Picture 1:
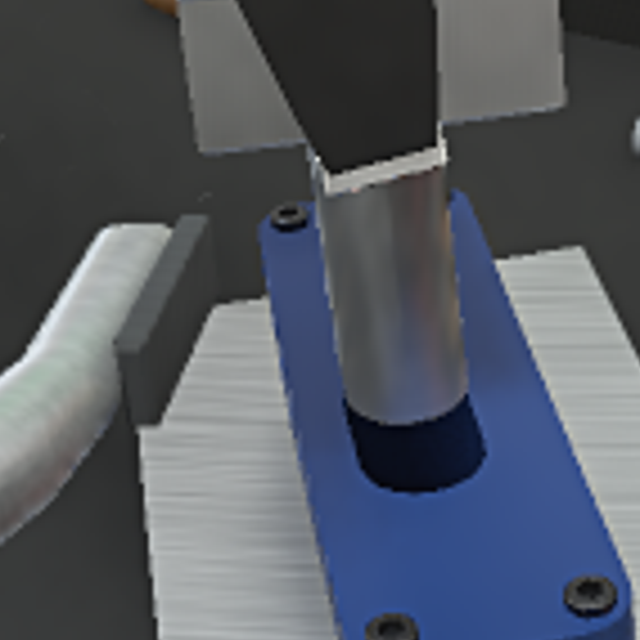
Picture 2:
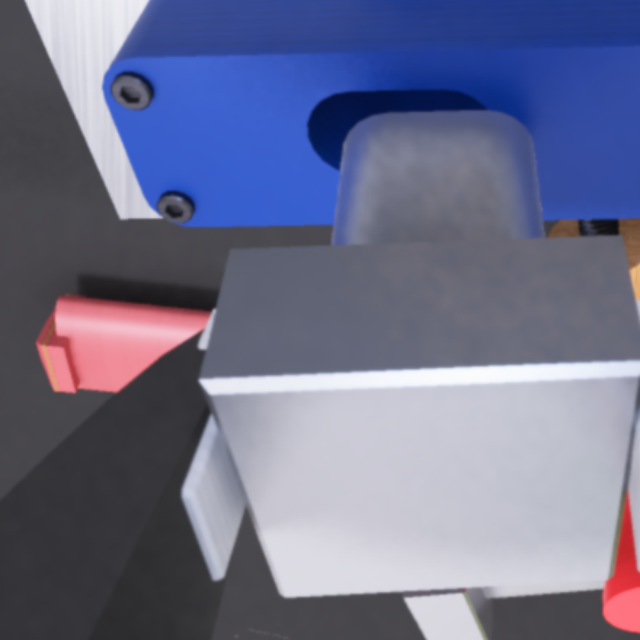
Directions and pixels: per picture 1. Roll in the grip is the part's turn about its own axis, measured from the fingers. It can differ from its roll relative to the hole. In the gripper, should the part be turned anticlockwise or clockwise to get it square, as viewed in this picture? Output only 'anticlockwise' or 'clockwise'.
anticlockwise
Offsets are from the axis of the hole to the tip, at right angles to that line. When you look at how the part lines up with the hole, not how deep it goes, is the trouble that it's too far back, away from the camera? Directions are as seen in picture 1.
Yes
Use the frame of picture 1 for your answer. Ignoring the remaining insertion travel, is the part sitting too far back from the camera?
Yes.
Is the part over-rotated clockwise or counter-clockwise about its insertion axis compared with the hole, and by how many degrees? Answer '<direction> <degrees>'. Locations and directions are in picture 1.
clockwise 2
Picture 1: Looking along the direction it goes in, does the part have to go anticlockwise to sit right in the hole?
Yes
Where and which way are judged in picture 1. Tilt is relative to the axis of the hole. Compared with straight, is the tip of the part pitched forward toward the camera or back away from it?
The tip is pitched forward toward the camera.
